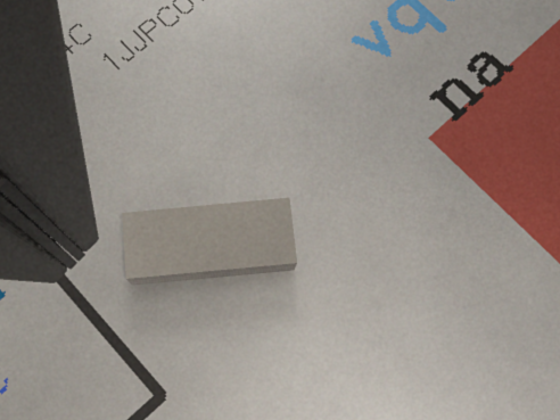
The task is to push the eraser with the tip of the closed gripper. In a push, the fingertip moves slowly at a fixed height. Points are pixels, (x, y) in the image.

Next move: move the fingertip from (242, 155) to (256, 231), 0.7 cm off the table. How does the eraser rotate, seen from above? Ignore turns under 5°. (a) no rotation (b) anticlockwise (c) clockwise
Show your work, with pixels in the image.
In the image, it goes mostly down.
The center of mass is at (209, 242).
The push's line passes right of the center of mass.
Pushing down, right of the center of mass, turns it clockwise.
Answer: c
